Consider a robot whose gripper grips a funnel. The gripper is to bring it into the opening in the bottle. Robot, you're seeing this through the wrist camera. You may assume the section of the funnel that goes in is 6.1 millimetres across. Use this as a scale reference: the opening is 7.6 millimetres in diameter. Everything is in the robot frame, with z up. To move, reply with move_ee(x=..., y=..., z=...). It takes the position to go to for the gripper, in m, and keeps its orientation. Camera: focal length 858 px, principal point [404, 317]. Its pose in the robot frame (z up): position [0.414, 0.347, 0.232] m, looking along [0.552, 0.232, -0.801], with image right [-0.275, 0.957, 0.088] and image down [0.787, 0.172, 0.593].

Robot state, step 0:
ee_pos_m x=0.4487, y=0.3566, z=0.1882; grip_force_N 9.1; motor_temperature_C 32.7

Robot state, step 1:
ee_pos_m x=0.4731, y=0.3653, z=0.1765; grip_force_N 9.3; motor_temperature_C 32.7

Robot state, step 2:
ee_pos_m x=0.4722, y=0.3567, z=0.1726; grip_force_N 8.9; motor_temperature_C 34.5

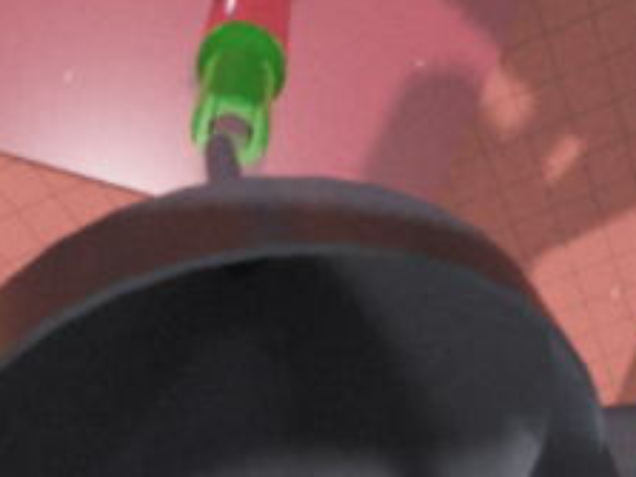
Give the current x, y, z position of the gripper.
x=0.4722, y=0.3567, z=0.1726
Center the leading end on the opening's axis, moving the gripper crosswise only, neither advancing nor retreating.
move_ee(x=0.4762, y=0.3578, z=0.1726)
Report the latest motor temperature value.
34.5 C
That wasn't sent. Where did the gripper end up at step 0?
x=0.4487, y=0.3566, z=0.1882
